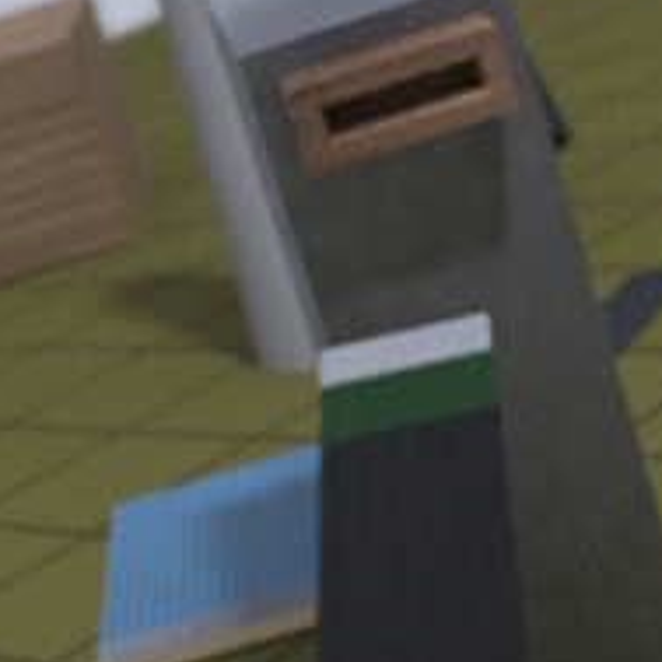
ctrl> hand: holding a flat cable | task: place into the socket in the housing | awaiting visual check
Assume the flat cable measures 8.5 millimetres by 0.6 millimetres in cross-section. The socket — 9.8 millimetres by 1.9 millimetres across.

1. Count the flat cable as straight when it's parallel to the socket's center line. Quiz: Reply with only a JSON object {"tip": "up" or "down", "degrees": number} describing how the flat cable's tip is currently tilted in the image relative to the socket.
{"tip": "up", "degrees": 12}
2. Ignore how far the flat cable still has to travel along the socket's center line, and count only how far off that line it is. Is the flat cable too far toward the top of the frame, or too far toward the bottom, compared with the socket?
Too far toward the bottom
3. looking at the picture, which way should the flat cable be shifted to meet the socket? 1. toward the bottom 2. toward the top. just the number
2
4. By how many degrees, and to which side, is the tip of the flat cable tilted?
6° to the right
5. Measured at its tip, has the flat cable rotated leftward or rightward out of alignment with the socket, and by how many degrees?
Rightward, 6°
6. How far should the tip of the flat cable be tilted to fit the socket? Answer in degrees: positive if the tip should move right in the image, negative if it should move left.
-6°
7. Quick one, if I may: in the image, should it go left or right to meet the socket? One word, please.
right
